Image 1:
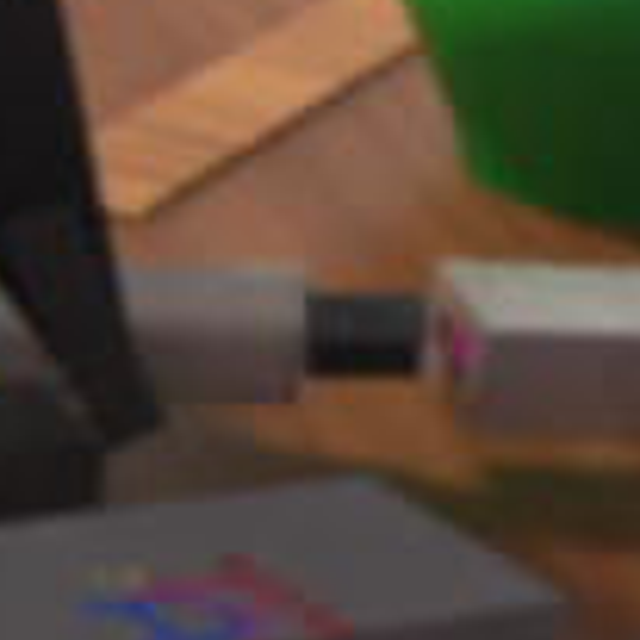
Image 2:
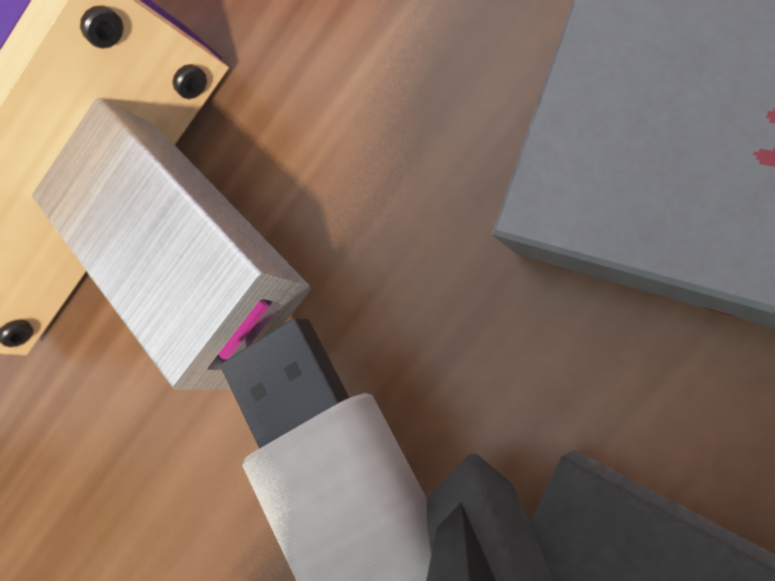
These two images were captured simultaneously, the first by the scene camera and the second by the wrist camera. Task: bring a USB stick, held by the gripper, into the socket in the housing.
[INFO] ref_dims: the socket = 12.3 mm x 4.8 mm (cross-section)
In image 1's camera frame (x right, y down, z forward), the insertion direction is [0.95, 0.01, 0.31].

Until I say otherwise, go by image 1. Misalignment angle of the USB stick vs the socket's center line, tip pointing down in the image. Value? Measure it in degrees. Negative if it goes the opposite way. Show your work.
Tip at (423, 335)
30 mm back along its center line: (128, 331)
If it were straight, that would be at (134, 323)
The difference has a component of 8.3 px down in the image
At about 10.0 px/mm, that's 8.3 / 10.0 = 0.8 mm
Its back end leans asin(0.8 / 30) = 2° that way, so its tip points up in the image
=> -2
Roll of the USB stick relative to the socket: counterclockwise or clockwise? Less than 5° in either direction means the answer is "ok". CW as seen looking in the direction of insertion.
ok
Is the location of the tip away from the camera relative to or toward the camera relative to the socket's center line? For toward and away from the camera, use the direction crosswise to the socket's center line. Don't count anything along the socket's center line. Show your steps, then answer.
Image 1: tip at (423, 335), socket at (452, 346)
Image 2: tip at (263, 340), socket at (244, 336)
Let g be the gap along the axis, d the offset away from image 1's camera, and s the offset downward in image 1
s ≈ -0.9 mm
In image 1 it looks 2.9 mm out along the axis: 0.96 g + 0.29 d = 2.9
In image 2 it looks 1.4 mm across the axis (right is positive): -0.71 d + 0.7 s = 1.4
Solving: g = 3.9 mm, d = -2.9 mm
=> Toward
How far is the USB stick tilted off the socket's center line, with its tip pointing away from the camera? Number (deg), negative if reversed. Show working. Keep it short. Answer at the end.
If it were straight, the USB stick would be seen about 74° from end-on
It's seen about 94° from end-on
Its back end leans 94 - 74 = 20° away from the camera, so its tip points toward the camera
=> -20
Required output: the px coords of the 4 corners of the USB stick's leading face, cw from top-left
(427, 291), (428, 332), (419, 380), (419, 339)
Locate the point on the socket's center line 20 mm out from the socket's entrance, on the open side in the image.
(262, 338)
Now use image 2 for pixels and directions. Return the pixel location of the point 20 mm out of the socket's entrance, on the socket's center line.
(338, 446)
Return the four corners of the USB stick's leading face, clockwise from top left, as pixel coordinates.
(217, 364), (294, 316), (309, 317), (236, 362)
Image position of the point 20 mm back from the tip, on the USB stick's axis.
(335, 485)
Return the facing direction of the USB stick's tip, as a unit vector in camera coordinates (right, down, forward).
[-0.47, -0.86, 0.20]
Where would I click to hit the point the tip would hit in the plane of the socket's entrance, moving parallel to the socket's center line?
(246, 320)
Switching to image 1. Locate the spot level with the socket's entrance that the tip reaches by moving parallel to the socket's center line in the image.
(460, 337)
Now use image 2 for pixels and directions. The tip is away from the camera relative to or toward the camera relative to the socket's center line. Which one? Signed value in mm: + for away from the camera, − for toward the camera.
-2.7
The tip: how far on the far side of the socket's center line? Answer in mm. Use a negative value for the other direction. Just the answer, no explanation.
-2.7
